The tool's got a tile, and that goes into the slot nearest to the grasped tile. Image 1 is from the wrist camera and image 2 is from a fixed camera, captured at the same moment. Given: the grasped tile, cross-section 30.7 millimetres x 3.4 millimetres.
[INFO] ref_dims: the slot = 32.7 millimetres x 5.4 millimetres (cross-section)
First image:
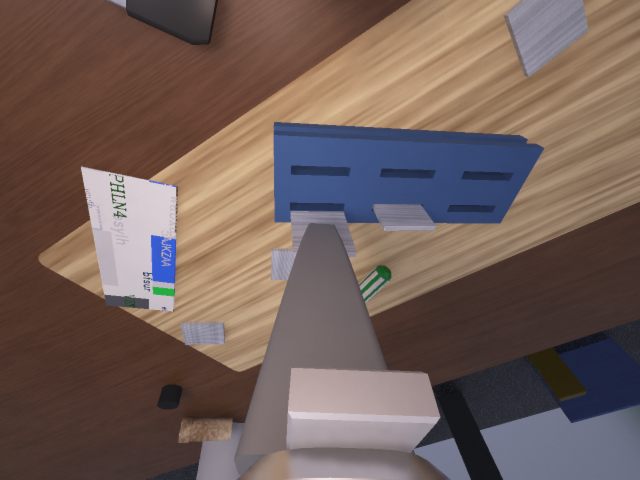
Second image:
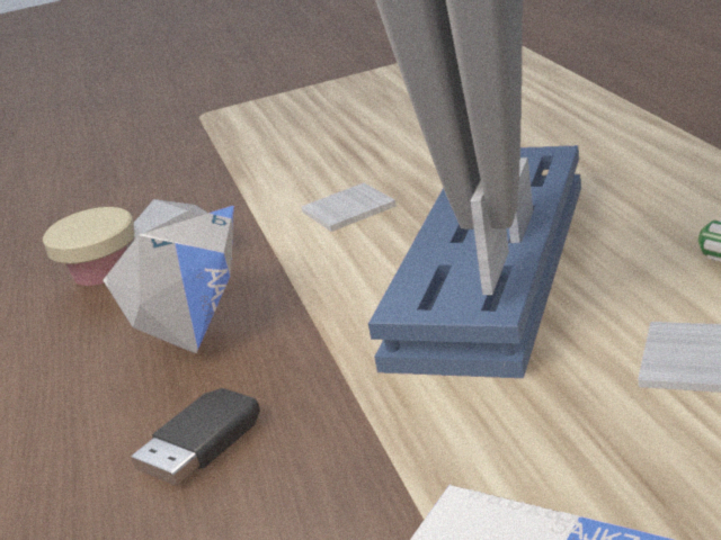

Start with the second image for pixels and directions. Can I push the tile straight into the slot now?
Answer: No. Shift the tile 0.9 mm away from the viewer. Then slide it straight in.
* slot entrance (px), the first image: (317, 206)
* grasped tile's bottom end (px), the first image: (317, 213)
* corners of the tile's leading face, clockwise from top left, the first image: (290, 210), (343, 211), (342, 216), (290, 215)
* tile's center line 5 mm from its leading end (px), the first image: (318, 218)
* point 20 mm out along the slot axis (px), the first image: (321, 226)
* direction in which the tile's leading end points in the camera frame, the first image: [-0.12, -0.62, 0.77]
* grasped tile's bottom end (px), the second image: (496, 272)
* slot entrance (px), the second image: (497, 287)
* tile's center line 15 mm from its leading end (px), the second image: (491, 235)
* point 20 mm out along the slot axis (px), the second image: (491, 238)
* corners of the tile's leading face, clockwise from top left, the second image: (500, 252), (509, 252), (492, 295), (482, 294)
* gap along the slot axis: 6.4 mm
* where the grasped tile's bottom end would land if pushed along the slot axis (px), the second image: (498, 288)
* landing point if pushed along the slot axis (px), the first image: (315, 207)

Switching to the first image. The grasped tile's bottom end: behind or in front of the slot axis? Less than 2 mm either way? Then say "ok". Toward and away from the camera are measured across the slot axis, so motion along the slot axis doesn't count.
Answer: ok
